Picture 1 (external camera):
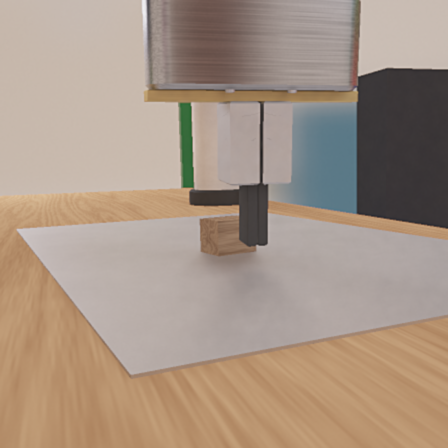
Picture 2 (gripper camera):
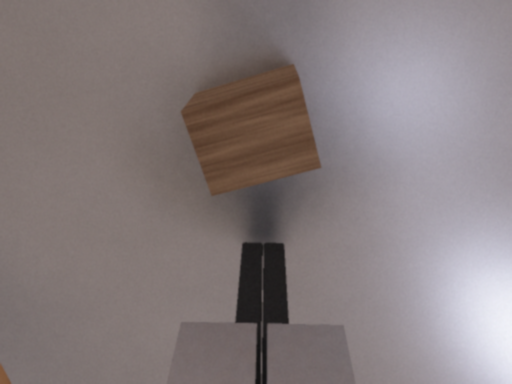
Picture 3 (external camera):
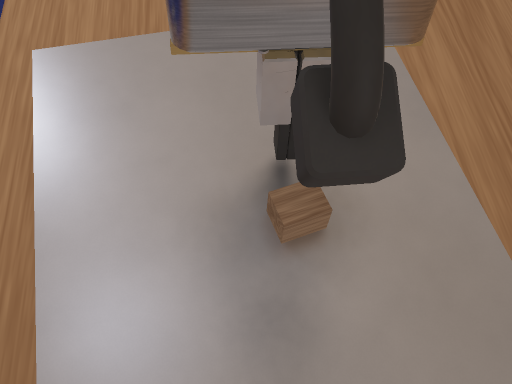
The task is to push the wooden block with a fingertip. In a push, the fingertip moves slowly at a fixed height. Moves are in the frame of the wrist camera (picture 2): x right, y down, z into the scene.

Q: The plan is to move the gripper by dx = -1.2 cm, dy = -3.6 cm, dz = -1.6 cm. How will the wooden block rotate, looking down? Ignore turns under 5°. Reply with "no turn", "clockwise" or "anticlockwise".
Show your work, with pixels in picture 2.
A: The push goes from (262, 262) to (218, 135).
In picture 2, it goes mostly up.
The center of mass is at (254, 127).
The push's line passes left of the center of mass.
Pushing up, left of the center of mass, turns it clockwise.
Answer: clockwise
